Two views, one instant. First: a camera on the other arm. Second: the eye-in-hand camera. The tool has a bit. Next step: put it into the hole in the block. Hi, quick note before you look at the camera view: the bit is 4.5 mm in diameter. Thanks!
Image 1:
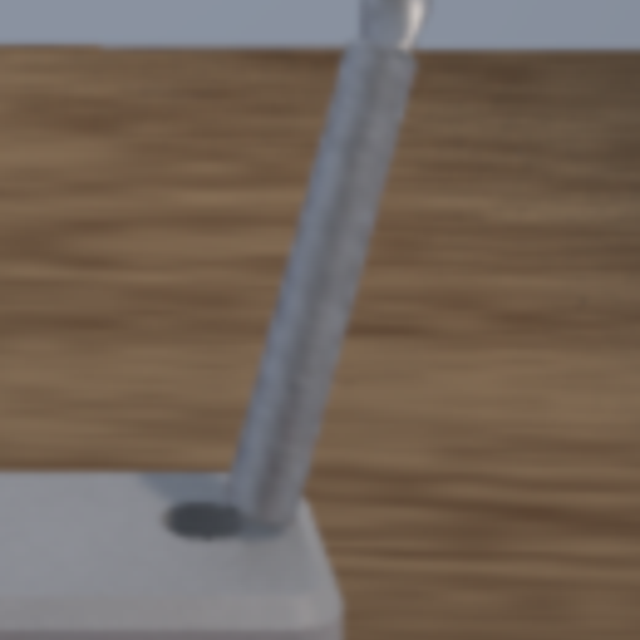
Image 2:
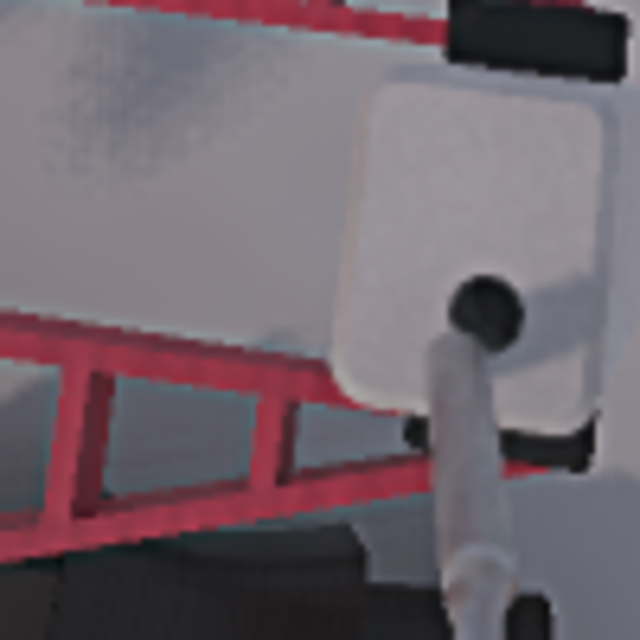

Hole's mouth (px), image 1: (203, 520)
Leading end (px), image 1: (256, 517)
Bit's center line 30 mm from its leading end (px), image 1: (385, 37)
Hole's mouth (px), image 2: (486, 315)
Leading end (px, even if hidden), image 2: (455, 359)
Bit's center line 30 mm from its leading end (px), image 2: (480, 590)
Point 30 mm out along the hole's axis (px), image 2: (435, 362)
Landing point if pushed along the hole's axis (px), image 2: (457, 358)
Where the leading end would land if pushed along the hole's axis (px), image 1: (256, 533)
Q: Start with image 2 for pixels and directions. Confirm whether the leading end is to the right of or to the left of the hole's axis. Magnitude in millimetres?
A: Left, 2.1 mm
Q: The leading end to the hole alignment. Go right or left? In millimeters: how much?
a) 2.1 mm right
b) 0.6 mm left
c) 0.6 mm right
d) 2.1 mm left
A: a
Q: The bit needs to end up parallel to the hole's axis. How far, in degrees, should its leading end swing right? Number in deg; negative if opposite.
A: 8.5
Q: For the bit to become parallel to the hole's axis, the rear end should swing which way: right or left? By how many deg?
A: Left, 8.5 degrees
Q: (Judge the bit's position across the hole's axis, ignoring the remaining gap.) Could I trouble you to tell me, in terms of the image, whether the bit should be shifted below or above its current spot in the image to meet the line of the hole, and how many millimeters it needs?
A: Above, 2.8 mm
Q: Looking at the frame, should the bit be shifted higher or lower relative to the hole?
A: Higher
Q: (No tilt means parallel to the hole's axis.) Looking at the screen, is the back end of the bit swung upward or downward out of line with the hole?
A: downward
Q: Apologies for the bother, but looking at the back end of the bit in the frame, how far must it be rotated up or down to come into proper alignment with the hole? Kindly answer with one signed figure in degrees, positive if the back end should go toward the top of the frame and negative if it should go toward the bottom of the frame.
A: +18.3°
